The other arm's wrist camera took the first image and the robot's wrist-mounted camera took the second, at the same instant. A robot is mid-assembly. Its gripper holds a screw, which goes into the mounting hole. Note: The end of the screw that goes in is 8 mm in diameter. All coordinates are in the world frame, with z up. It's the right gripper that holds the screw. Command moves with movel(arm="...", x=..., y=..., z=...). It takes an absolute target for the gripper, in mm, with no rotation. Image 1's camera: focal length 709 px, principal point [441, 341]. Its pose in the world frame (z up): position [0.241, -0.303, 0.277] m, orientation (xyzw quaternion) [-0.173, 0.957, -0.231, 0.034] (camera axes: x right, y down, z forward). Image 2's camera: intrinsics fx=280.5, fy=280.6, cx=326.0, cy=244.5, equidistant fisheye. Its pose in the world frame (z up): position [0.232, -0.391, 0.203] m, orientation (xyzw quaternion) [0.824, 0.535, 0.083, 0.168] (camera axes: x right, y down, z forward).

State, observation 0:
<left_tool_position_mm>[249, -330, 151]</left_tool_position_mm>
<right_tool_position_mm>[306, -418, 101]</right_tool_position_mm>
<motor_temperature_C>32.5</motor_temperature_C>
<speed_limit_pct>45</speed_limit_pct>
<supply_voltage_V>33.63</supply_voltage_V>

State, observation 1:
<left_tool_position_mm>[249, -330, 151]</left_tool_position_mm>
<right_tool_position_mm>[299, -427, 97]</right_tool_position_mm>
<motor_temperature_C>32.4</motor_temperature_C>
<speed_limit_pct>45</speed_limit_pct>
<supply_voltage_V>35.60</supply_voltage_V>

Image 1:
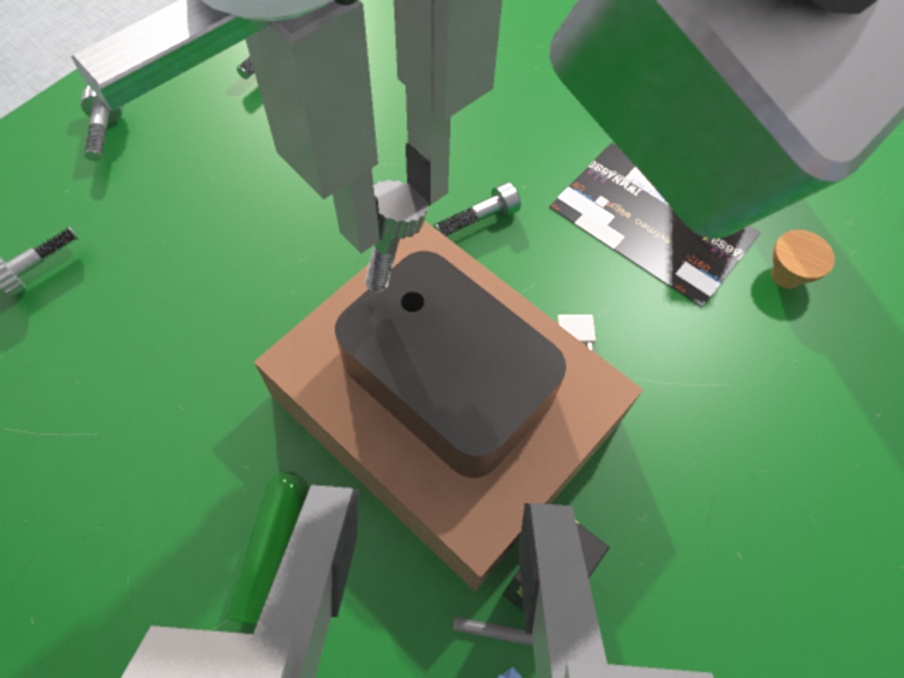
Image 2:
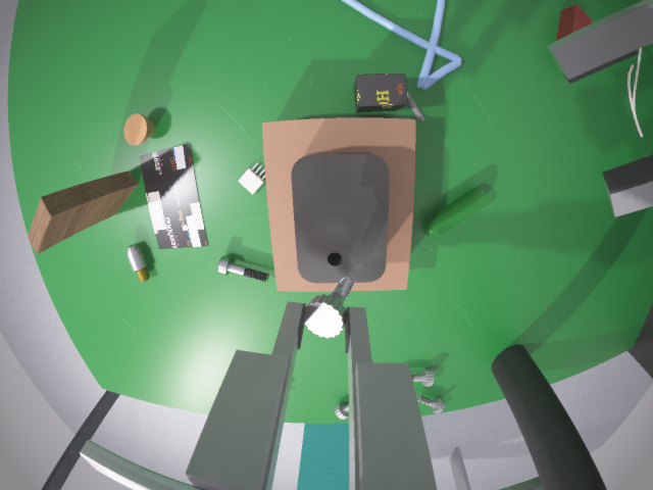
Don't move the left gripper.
movel(arm="left", x=249, y=-330, z=151)
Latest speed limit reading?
45%
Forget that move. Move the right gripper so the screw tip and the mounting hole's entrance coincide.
movel(arm="right", x=287, y=-429, z=88)
